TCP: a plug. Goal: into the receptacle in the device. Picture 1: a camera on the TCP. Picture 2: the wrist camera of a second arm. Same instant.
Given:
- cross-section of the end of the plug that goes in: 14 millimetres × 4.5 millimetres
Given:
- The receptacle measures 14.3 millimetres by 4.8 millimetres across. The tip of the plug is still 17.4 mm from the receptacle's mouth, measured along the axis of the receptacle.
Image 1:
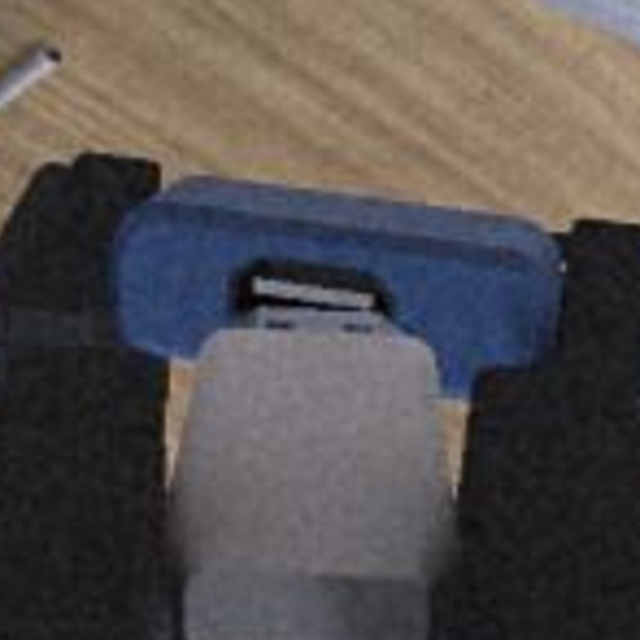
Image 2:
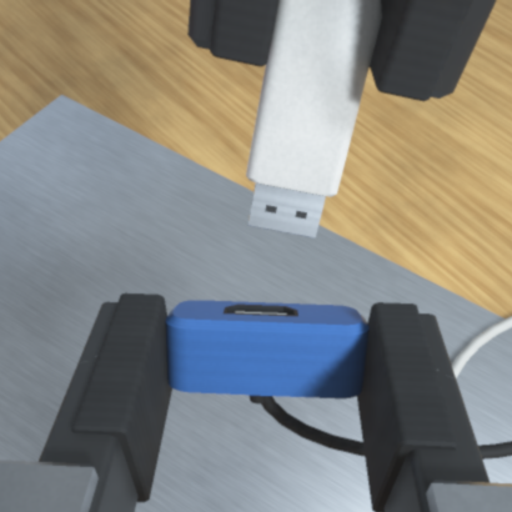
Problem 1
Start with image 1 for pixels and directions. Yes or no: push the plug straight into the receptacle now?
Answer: No. Tilt the plug's back end 9° left and 5° up in the image, pivoting on its tip. Roll it 3° clockwise, as seen from its back end. Move the plug 3.7 mm left and 1.2 mm down in the image. Then guide it straight in.
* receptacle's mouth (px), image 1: (311, 295)
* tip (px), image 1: (318, 334)
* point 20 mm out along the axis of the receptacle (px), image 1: (268, 354)
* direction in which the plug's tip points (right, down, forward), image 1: [0.05, -0.35, 0.93]
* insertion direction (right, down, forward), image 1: [0.21, -0.27, 0.94]
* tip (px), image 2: (281, 229)
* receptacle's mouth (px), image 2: (261, 310)
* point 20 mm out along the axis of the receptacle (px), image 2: (264, 217)
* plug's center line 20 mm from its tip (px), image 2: (302, 129)
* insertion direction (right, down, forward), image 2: [-0.03, 0.95, 0.32]
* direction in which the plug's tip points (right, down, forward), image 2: [-0.19, 0.90, 0.39]
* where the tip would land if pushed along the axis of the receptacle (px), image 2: (277, 308)
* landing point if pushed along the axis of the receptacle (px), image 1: (350, 285)
